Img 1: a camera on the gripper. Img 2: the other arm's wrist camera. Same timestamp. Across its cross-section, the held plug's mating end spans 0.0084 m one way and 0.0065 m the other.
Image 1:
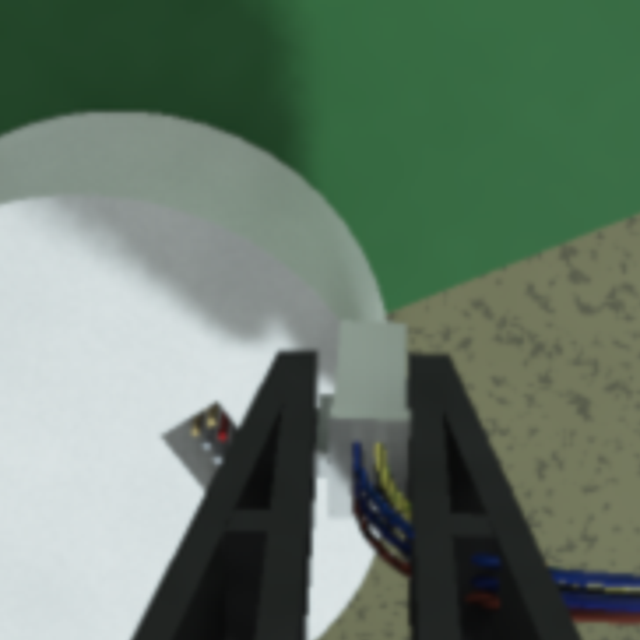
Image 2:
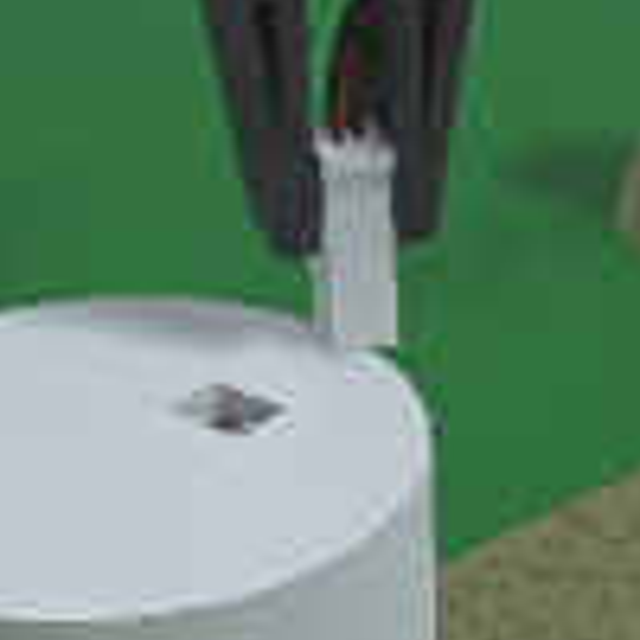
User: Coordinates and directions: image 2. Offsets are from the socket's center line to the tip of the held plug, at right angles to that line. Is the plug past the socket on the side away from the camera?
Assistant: Yes
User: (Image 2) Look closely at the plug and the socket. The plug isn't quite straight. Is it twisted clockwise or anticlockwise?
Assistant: clockwise
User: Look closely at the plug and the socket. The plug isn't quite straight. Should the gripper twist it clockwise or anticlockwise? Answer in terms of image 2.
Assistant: anticlockwise
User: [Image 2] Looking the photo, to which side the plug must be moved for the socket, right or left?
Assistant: Left
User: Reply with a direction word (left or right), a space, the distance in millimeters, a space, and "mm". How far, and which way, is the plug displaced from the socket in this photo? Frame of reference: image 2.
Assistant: right 13.0 mm
